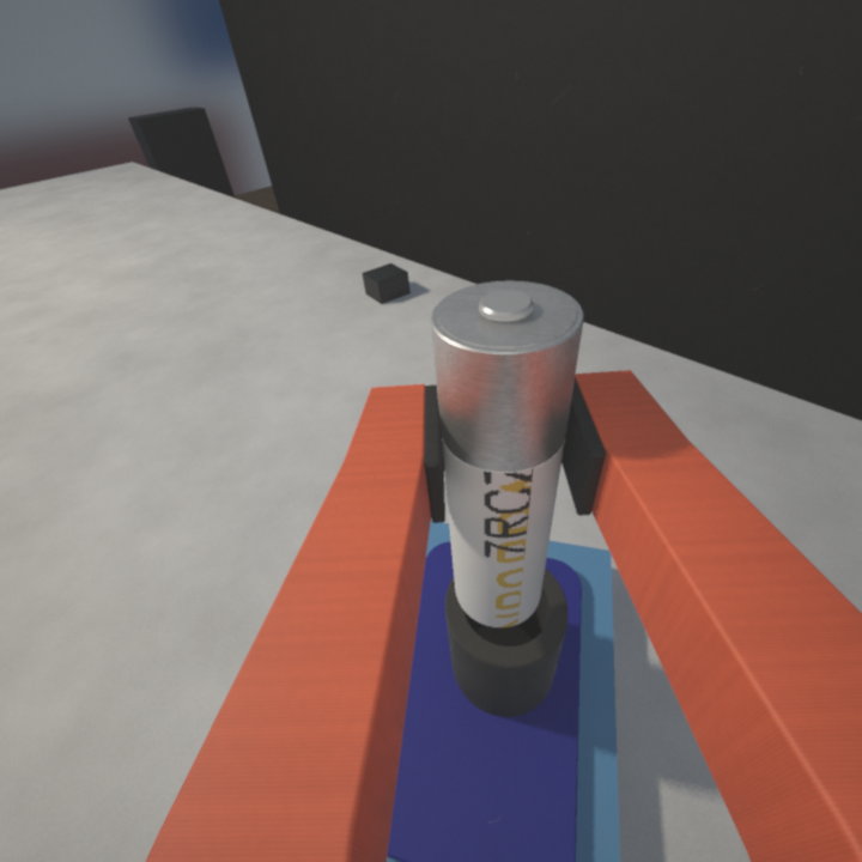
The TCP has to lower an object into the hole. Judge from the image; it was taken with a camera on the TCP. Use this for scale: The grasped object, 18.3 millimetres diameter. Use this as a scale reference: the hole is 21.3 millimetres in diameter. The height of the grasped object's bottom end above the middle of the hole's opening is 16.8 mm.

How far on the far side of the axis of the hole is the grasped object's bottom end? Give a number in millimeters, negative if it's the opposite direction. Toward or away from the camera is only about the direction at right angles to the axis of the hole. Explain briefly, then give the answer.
Bottom at [497, 586], hole at [505, 603]
Gap along the axis ≈ 16.8 mm
Pushed straight in, it lands at [496, 622]
Its miss has a component of 20.1 px closer to the camera
Scale that way ≈ 3.92 px/mm
Offset = 20.1 / 3.92 = 5.1 mm
Final answer: -5.1

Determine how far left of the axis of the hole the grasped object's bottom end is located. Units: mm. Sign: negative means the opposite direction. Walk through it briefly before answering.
Bottom at [497, 586], hole at [505, 603]
Gap along the axis ≈ 16.8 mm
Pushed straight in, it lands at [496, 622]
Its miss has a component of 8.3 px left
Scale that way ≈ 4.15 px/mm
Offset = 8.3 / 4.15 = 2.0 mm
Final answer: 2.0

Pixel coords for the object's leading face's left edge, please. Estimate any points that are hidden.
[455, 582]

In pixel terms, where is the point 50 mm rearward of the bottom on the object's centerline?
[502, 407]

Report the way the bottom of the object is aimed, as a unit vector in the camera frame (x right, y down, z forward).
[0.08, 0.74, 0.66]

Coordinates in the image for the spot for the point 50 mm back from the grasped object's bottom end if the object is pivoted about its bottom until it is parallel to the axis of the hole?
[502, 407]
